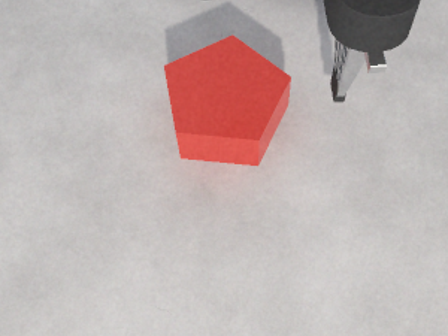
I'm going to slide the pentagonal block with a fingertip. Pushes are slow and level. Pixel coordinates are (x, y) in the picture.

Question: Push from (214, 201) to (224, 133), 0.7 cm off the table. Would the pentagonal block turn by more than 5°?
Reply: No.
